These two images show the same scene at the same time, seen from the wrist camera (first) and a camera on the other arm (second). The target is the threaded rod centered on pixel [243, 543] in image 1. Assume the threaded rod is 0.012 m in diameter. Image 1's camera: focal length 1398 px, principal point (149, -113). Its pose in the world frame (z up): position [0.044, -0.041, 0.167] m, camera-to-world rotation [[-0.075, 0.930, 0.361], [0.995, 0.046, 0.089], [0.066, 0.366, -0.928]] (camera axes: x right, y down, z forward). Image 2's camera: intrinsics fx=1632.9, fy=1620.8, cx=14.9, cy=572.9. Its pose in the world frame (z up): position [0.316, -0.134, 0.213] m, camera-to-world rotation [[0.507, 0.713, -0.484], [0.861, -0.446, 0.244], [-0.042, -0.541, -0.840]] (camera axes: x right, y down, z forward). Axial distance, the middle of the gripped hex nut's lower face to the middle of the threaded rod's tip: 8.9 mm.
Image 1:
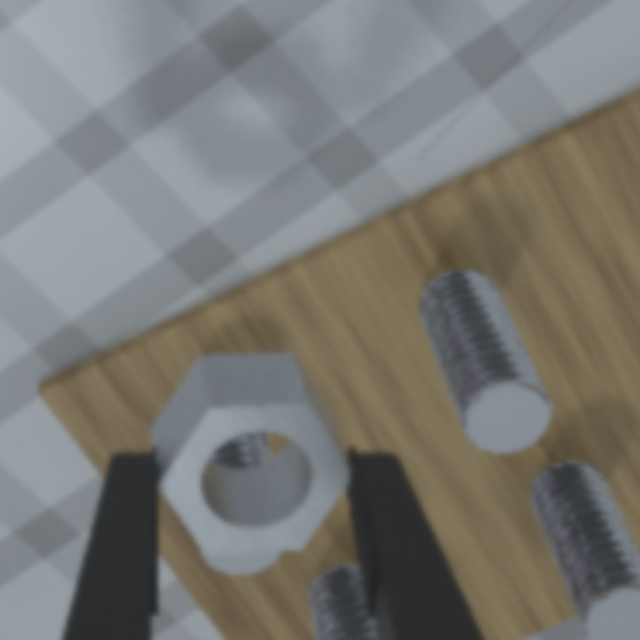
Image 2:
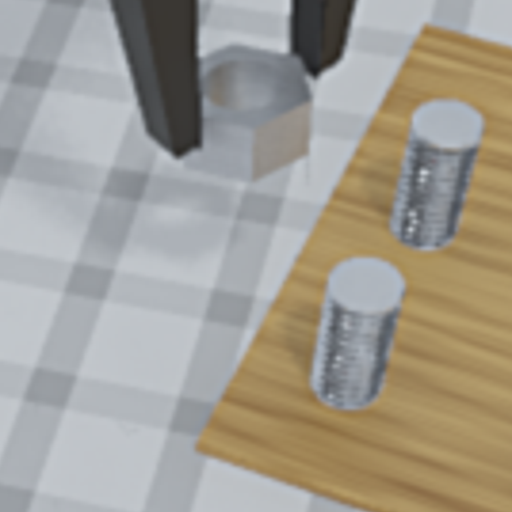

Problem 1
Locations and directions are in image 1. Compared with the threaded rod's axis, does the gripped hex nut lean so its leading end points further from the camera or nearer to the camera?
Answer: Further
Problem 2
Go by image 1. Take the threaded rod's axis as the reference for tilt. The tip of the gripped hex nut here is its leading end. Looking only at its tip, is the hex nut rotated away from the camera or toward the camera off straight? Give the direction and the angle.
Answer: Away from the camera, 6°
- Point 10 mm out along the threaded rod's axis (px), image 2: (376, 236)
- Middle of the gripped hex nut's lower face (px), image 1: (242, 423)
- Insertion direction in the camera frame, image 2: [0.04, 0.54, 0.84]
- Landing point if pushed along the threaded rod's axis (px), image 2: (237, 183)
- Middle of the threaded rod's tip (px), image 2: (366, 283)
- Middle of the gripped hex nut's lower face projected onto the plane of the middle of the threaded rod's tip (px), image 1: (233, 371)
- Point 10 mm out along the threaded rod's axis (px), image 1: (253, 607)
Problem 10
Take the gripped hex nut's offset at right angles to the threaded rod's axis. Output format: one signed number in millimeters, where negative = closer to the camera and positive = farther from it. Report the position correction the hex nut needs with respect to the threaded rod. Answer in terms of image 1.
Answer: 28.6
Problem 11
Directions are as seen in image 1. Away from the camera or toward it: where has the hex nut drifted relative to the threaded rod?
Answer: Toward it
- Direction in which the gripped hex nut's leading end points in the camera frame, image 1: [-0.09, -0.26, 0.96]
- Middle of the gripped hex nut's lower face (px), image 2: (241, 140)
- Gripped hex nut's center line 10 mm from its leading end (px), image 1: (256, 479)
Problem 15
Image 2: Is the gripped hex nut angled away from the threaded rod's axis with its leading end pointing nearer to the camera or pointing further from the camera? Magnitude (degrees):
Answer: 5° nearer
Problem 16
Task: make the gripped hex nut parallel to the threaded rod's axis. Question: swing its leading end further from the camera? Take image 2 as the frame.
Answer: Yes
